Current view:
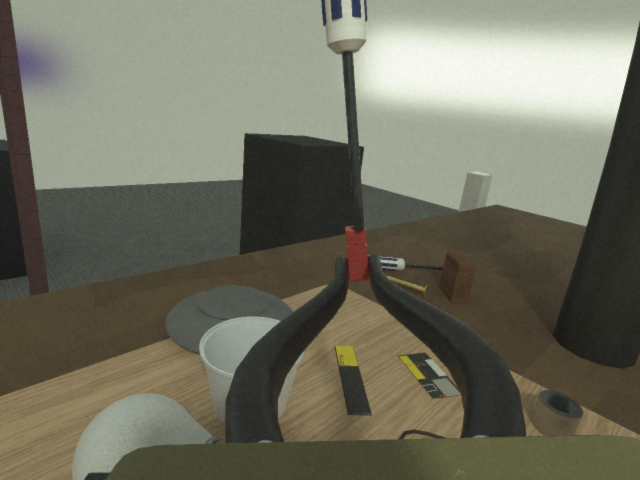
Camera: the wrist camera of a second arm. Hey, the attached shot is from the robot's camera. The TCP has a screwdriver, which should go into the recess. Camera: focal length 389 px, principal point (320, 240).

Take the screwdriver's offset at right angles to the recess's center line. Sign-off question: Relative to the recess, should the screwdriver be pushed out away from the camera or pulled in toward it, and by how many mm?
Out away from the camera, 5 mm
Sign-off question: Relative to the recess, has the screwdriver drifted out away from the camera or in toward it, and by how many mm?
In toward the camera, 5 mm
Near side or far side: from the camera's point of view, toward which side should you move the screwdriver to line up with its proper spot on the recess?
Far side
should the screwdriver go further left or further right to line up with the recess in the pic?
further left
